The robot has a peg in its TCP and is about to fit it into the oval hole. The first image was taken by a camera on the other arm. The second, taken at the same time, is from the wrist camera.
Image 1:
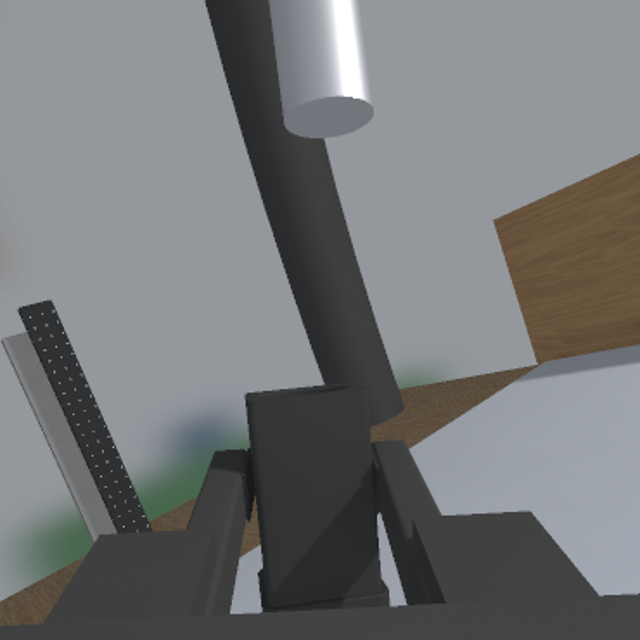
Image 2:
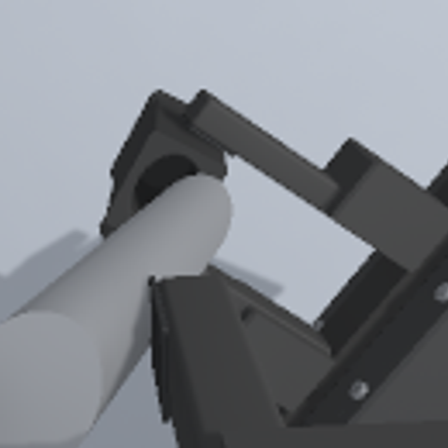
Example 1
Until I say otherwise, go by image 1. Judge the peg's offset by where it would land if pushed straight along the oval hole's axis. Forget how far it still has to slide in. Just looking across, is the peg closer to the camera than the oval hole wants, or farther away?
farther away
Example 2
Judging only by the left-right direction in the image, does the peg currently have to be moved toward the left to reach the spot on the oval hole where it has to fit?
Yes
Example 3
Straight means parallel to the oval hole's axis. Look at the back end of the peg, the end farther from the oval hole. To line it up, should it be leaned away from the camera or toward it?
Toward it
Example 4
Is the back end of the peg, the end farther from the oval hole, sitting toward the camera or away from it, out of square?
Away from it
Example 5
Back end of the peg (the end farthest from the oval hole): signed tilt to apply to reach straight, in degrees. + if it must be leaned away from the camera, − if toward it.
-12°
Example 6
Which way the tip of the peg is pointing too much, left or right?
It points too much to the right.
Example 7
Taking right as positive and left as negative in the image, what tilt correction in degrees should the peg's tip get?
-2°
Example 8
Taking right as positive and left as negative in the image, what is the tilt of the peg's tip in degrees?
2°
